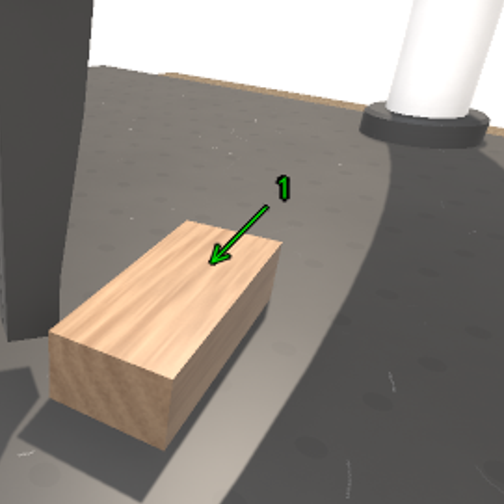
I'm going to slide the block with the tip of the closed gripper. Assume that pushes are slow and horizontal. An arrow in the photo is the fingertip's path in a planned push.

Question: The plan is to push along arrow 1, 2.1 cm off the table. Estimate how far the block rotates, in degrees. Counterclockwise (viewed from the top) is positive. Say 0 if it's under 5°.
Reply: 0
